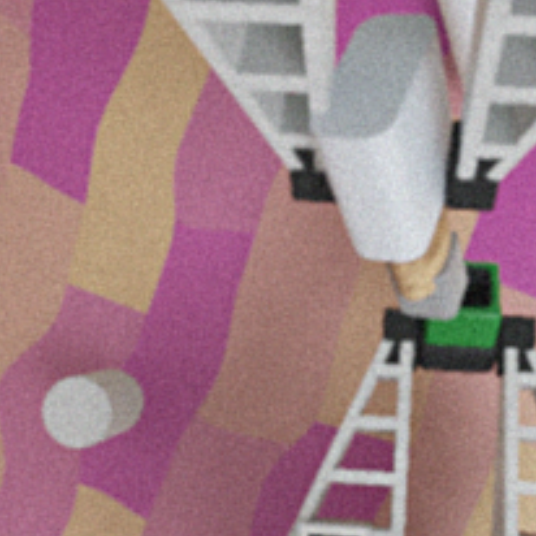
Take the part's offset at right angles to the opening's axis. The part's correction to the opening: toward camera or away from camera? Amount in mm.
Away from camera, 14.0 mm.
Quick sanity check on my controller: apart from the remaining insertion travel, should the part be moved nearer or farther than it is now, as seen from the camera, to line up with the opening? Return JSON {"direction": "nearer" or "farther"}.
{"direction": "farther"}
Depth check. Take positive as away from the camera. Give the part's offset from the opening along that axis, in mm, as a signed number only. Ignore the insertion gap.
-14.0
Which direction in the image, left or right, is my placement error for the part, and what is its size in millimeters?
Left, 6.7 mm
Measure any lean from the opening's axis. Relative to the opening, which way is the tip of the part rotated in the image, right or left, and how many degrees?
Right, 14 degrees
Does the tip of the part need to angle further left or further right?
Further left
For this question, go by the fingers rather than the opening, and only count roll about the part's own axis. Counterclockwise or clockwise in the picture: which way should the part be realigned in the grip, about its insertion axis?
counterclockwise
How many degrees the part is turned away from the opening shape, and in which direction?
15° clockwise
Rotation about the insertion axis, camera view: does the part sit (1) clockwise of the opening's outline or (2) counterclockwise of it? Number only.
1
